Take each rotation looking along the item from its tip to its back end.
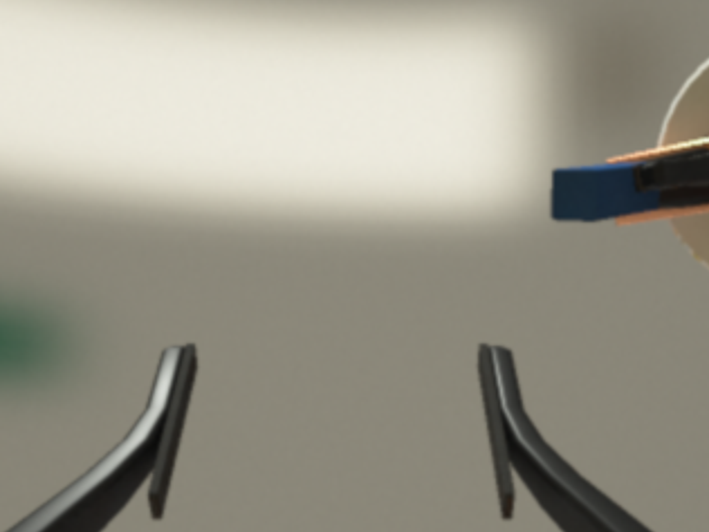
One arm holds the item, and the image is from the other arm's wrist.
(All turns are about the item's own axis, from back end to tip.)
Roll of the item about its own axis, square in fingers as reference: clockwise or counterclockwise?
clockwise
